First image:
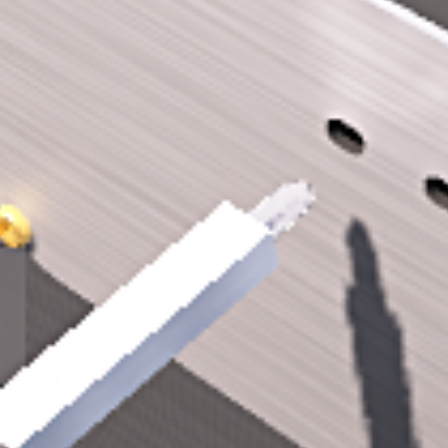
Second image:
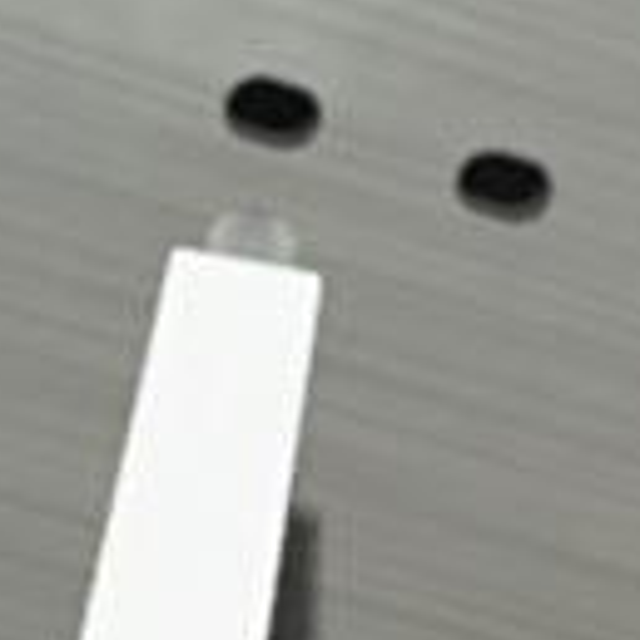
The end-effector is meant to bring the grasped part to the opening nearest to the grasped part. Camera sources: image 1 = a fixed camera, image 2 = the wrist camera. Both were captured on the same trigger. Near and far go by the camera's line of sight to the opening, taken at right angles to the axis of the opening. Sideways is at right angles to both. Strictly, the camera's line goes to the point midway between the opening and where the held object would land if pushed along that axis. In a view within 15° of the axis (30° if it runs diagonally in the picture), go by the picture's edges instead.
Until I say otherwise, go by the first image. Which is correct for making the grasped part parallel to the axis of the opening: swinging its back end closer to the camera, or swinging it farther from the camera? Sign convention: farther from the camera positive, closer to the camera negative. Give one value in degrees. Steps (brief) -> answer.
Leading end at (307, 187)
30 mm back along its center line: (107, 357)
If it were straight, that would be at (131, 342)
The difference has a component of 34.1 px farther from the camera
At about 4.97 px/mm, that's 34.1 / 4.97 = 6.9 mm
Its back end leans asin(6.9 / 30) = 13° that way, so its leading end points closer to the camera
Answer: -13

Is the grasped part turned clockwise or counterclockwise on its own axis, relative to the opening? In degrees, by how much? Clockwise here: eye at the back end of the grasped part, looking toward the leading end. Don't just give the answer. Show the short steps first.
Across its leading end, its midline runs from (300, 183) to (314, 191)
Matched to the opening, that would run from (300, 182) to (314, 193)
So it's rolled about 12° counterclockwise
Answer: 12 deg counterclockwise

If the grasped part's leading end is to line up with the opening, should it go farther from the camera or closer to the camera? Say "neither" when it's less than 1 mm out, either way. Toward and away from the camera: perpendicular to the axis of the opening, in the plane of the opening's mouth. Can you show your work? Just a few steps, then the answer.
The first image: leading end at (307, 187), opening at (345, 137)
The second image: leading end at (257, 217), opening at (272, 113)
Let g be the gap along the axis, d the offset away from the first image's camera, and s the offset downward in the first image
s ≈ 1.5 mm
In the first image it looks 6.9 mm out along the axis: 0.77 g + 0.64 d = 6.9
In the second image it looks -1.9 mm across the axis (right is positive): -0.86 d + 0.51 s = -1.9
Solving: g = 6.4 mm, d = 3.1 mm
Answer: closer
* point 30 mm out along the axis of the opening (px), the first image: (173, 285)
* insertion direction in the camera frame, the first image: [0.62, -0.47, 0.62]
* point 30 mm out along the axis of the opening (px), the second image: (329, 370)
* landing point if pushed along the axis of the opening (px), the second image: (247, 169)
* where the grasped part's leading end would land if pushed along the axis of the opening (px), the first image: (340, 158)
